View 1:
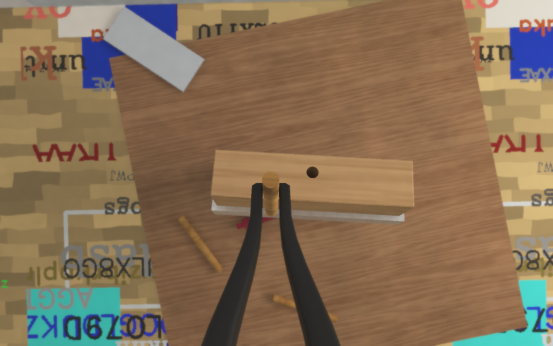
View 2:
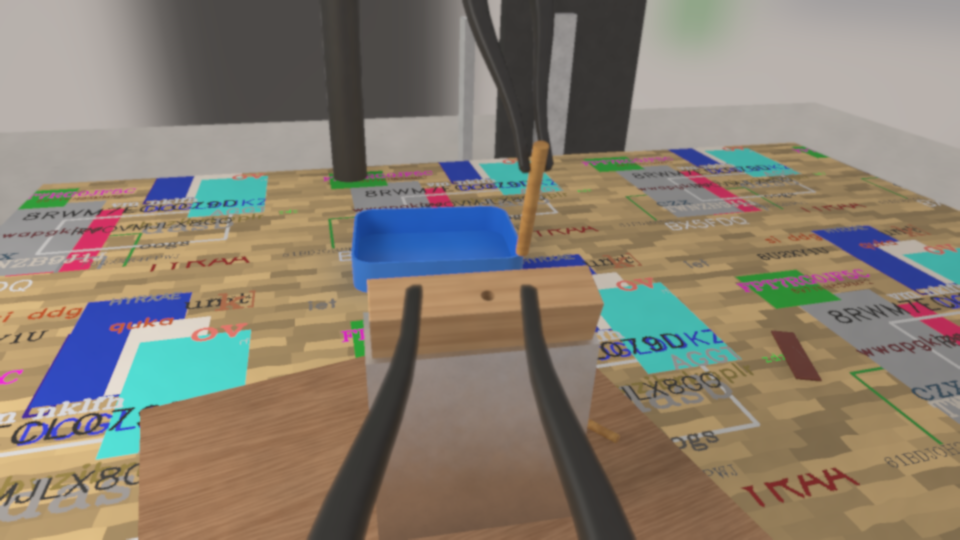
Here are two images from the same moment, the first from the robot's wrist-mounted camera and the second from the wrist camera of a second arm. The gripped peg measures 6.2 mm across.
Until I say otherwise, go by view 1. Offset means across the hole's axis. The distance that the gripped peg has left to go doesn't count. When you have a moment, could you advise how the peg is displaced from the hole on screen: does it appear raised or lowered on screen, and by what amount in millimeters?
Lowered, 21.1 mm
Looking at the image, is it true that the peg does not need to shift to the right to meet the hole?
No
